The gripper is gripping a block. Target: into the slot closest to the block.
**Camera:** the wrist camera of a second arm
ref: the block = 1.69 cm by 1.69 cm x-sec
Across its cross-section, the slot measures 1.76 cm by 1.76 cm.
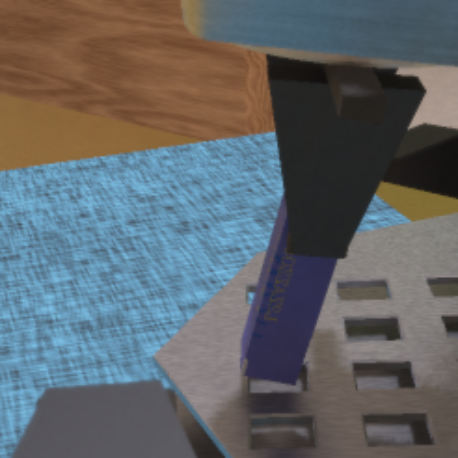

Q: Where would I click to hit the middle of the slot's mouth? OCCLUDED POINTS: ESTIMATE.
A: (278, 376)

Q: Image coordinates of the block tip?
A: (267, 363)

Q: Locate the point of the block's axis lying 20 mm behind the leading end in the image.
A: (283, 311)

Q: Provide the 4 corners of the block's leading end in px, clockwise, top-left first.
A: (240, 341), (293, 351), (295, 386), (239, 376)

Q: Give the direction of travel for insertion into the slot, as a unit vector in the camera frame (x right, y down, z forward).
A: [0.09, 0.89, 0.45]

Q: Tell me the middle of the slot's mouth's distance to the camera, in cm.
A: 34.4 cm

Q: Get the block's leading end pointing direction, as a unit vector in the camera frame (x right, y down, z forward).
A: [-0.15, 0.76, 0.63]

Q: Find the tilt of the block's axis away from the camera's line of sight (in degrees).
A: 53

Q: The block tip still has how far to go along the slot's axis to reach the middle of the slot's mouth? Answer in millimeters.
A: 5 mm

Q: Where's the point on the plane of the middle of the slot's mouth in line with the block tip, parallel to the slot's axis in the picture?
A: (267, 376)

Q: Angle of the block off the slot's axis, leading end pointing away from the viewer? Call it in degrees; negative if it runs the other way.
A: 11

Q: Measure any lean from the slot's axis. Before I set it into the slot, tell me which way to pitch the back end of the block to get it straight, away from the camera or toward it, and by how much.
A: Away from the camera by 11°

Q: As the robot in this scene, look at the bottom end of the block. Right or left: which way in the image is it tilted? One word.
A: left

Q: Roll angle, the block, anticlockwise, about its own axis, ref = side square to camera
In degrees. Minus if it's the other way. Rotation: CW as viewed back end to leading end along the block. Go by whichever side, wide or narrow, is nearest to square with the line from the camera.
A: 11
